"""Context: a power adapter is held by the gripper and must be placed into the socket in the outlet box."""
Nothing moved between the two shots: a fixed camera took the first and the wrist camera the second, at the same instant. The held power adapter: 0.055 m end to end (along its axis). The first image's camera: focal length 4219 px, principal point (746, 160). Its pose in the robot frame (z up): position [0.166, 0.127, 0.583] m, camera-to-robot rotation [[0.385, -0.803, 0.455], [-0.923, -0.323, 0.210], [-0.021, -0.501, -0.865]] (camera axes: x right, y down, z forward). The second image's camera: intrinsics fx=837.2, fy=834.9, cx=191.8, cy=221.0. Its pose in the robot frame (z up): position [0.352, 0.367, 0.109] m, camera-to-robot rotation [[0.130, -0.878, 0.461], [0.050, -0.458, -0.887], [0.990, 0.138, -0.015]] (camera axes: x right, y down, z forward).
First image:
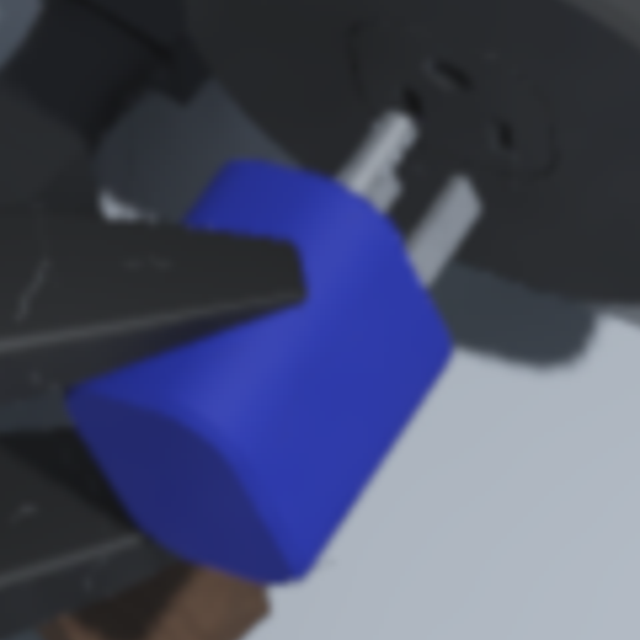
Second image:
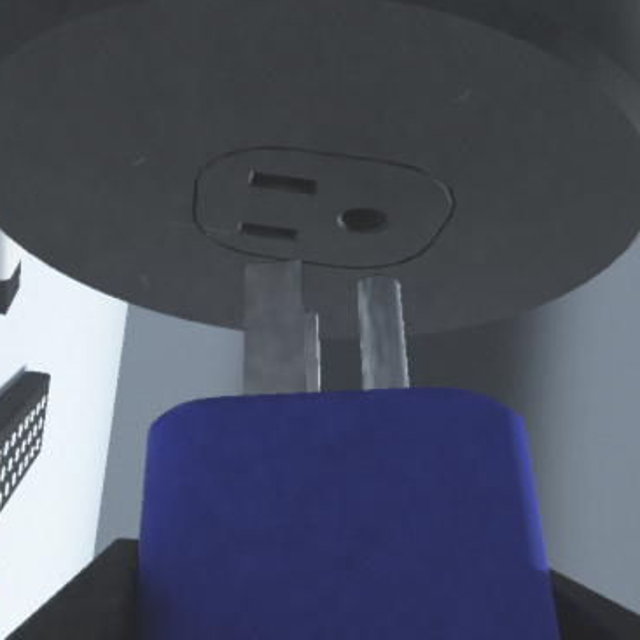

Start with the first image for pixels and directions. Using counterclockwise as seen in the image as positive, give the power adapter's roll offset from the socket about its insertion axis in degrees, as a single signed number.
18

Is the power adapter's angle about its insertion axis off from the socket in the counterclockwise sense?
Yes.

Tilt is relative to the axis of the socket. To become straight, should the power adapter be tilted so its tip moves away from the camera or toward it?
It should be tilted so its tip moves toward the camera.

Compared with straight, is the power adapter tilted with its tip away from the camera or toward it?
It's tilted with its tip away from the camera.

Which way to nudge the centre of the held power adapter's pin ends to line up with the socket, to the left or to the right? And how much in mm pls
1.0 mm right

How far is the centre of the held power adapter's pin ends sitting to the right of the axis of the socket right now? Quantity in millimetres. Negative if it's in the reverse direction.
-1.0

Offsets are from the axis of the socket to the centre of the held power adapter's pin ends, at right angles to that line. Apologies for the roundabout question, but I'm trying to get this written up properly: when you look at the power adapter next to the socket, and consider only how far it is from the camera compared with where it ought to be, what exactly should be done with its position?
Move it farther from the camera

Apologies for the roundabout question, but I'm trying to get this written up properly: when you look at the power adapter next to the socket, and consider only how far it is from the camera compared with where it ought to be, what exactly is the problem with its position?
It's too close to the camera

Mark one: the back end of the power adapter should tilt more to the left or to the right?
right
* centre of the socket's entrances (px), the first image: (452, 100)
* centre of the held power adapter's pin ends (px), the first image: (415, 153)
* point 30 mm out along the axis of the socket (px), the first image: (351, 293)
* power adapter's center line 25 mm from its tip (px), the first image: (312, 301)
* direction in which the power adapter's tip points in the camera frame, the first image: [0.47, -0.73, 0.50]
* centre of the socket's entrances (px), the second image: (317, 214)
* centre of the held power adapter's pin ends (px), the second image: (326, 285)
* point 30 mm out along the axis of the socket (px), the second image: (299, 459)
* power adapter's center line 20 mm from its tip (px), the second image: (333, 453)
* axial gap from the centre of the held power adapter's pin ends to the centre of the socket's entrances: 9.6 mm
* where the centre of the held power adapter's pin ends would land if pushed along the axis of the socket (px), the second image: (331, 214)
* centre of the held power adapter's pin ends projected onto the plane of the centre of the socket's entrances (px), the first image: (447, 92)

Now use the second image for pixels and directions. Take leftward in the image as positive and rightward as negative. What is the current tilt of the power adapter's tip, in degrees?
5°

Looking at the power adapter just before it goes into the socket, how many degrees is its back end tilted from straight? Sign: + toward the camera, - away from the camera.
+5°

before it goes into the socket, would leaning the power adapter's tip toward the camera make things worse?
no
